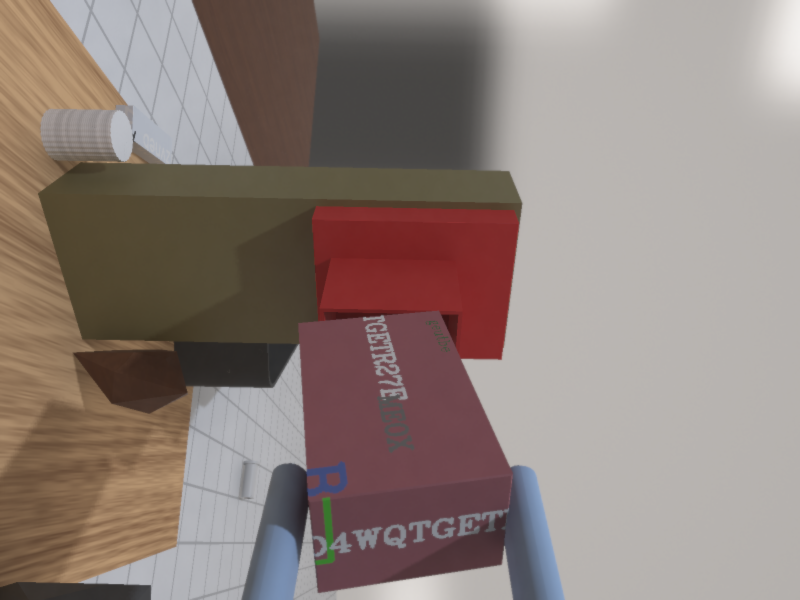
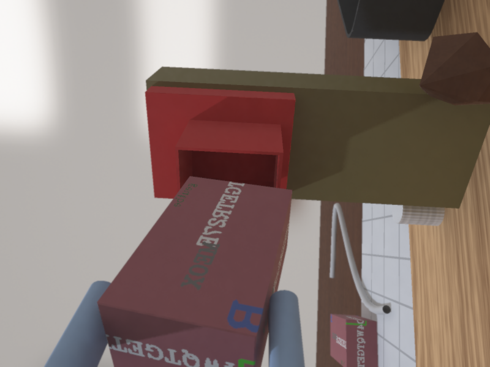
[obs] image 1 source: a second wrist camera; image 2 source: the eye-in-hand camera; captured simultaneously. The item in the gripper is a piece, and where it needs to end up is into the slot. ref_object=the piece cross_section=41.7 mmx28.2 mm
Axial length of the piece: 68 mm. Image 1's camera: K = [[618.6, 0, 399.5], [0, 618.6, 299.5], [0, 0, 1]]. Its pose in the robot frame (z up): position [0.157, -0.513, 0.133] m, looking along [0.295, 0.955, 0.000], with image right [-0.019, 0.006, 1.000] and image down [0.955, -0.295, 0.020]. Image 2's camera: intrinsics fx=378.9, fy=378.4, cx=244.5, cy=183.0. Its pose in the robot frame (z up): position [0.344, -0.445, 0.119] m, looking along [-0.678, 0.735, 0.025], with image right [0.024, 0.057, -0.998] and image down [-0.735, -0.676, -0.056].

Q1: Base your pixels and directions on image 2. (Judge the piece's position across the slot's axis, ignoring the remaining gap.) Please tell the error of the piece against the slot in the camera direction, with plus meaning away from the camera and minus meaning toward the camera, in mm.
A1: +6 mm

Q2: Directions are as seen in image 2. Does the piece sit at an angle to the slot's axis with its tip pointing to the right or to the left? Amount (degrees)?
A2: 10 deg right

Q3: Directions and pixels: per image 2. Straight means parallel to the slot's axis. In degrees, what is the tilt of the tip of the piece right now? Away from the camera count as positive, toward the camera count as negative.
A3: -3°
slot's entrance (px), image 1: [390, 350]
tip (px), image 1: [370, 355]
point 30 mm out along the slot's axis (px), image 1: [388, 412]
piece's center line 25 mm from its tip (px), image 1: [382, 407]
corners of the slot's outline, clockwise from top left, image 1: [323, 311], [458, 314], [452, 386], [327, 384]
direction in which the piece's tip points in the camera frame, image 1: [-0.17, -0.48, 0.86]
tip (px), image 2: [239, 211]
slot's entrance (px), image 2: [228, 183]
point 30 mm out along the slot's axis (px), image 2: [221, 222]
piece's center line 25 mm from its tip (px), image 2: [222, 250]
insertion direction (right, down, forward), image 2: [0.05, -0.48, 0.88]
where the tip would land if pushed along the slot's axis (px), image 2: [241, 197]
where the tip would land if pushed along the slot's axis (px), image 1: [372, 333]

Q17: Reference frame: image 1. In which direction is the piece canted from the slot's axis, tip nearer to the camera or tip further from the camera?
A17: further
